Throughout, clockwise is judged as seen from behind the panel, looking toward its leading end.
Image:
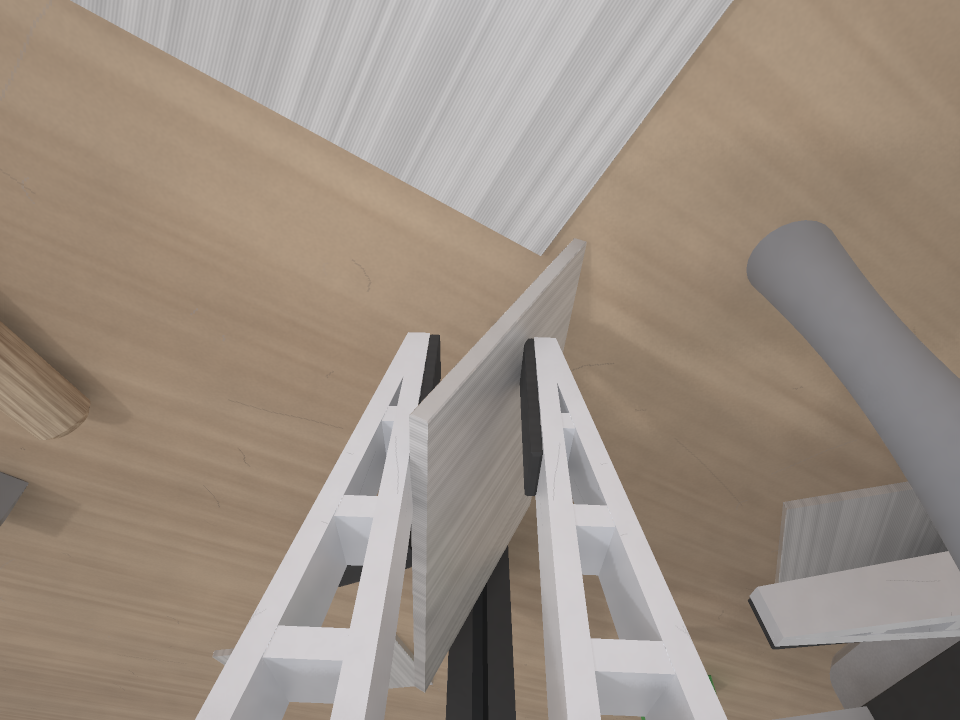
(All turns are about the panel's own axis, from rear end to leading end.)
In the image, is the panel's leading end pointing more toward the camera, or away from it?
Away

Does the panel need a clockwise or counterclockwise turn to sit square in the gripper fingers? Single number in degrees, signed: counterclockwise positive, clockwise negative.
26.7
